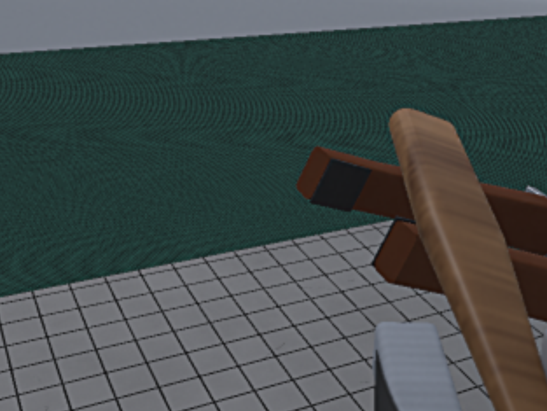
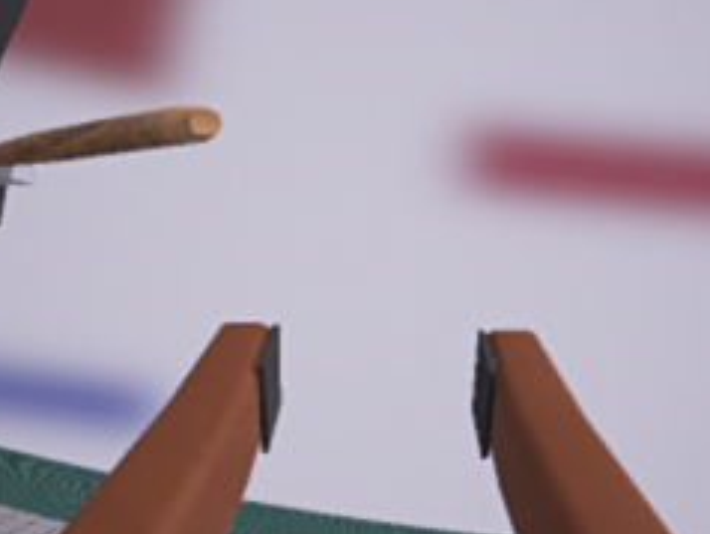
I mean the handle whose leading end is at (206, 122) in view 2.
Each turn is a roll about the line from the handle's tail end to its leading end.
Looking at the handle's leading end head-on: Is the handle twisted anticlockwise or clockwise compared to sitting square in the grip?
anticlockwise

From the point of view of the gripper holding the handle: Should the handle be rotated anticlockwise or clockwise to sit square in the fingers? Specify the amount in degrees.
anticlockwise, 17.9 deg

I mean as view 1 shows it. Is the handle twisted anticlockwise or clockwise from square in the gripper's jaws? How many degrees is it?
clockwise, 17.9 deg
